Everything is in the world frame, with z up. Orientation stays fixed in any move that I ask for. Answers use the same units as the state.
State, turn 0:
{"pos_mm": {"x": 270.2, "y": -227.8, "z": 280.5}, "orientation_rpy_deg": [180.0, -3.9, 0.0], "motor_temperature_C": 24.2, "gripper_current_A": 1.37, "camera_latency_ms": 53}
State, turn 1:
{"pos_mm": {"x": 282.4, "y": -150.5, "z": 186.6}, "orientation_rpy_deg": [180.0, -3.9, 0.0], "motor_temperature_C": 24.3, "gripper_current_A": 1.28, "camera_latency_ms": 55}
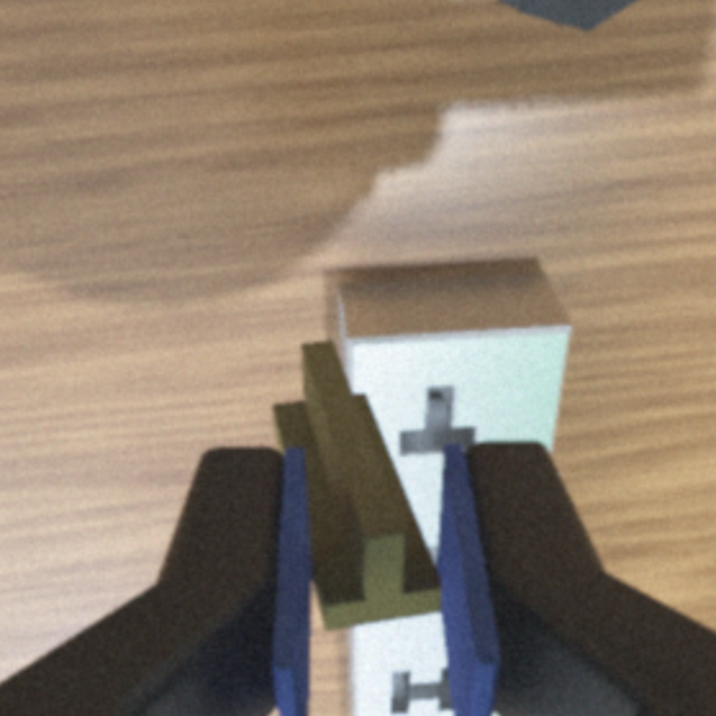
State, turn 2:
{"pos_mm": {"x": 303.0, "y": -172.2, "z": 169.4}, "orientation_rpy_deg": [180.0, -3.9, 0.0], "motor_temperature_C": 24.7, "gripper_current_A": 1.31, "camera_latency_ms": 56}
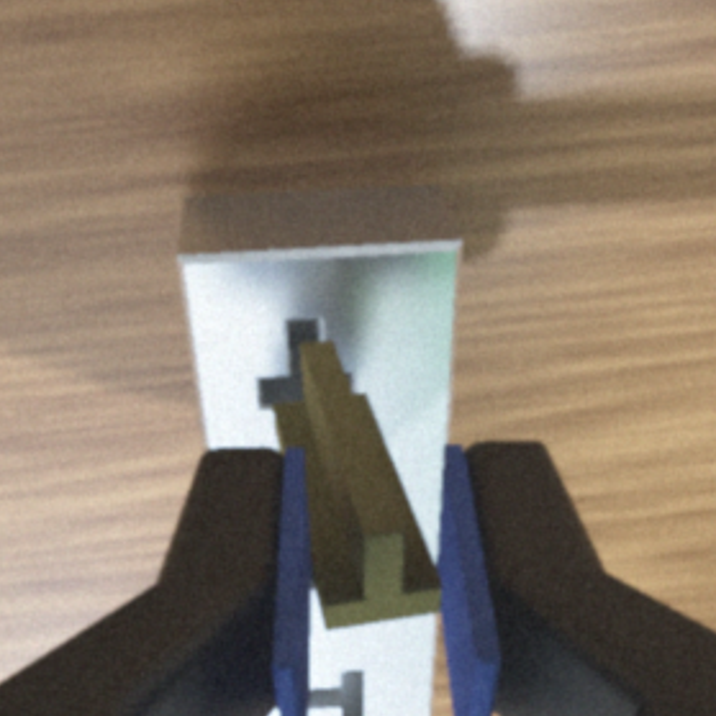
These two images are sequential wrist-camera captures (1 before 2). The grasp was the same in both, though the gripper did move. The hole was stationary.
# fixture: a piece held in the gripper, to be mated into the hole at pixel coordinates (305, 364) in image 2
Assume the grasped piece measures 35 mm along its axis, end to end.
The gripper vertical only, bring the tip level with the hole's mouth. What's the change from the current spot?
{"x": 0.0, "y": 0.0, "z": -4.6}

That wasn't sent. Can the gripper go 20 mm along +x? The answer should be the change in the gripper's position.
{"x": 20.0, "y": 0.0, "z": 0.0}

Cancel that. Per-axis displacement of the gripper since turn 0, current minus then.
{"x": 32.8, "y": 55.6, "z": -111.1}

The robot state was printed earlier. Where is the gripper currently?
{"x": 303.0, "y": -172.2, "z": 169.4}
